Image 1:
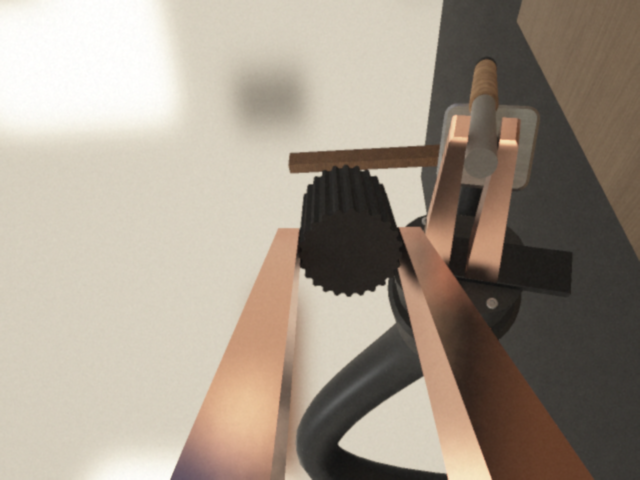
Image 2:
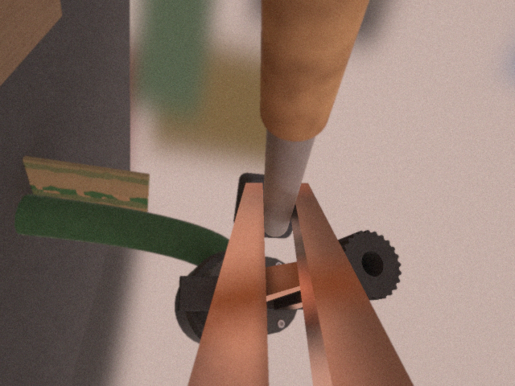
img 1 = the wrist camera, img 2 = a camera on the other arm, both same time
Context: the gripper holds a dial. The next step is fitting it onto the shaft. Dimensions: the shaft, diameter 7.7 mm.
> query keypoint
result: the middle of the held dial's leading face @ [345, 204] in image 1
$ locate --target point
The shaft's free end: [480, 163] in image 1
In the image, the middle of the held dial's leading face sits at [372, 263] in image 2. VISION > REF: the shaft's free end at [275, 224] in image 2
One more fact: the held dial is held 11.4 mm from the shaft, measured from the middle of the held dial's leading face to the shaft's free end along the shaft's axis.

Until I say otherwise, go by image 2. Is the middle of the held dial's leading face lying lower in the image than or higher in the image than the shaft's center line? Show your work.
Leading end at [372, 263], shaft at [275, 224]
Gap along the axis ≈ 11.4 mm
Pushed straight on, it lands at [385, 256]
Its miss has a component of 32.5 px toward the bottom of the picture
Scale that way ≈ 3.39 px/mm
Offset = 32.5 / 3.39 = 9.6 mm
So: Lower
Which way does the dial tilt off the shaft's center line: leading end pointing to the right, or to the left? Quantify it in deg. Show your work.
Leading end at [372, 263]
10 mm back along its center line: [354, 268]
If it were straight, that would be at [363, 268]
The difference has a component of 9.3 px to the left
At about 2.92 px/mm, that's 9.3 / 2.92 = 3.2 mm
Its tail end leans asin(3.2 / 10) = 19° that way, so its leading end points to the right
So: 19 degrees right
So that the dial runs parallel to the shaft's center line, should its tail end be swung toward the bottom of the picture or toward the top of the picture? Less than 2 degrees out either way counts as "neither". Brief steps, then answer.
Leading end at [372, 263]
10 mm back along its center line: [354, 268]
If it were straight, that would be at [363, 268]
The difference has a component of 0.4 px toward the top of the picture
At about 2.97 px/mm, that's 0.4 / 2.97 = 0.1 mm
Its tail end leans asin(0.1 / 10) = 1° that way, so its leading end points toward the bottom of the picture
So: neither
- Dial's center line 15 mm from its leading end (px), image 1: [348, 234]
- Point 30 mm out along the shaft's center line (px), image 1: [477, 221]
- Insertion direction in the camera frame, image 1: [0.32, -0.51, 0.80]
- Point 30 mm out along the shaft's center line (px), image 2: [271, 246]
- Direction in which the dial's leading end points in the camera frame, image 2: [0.32, -0.34, -0.89]
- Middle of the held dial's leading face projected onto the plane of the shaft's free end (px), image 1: [356, 186]
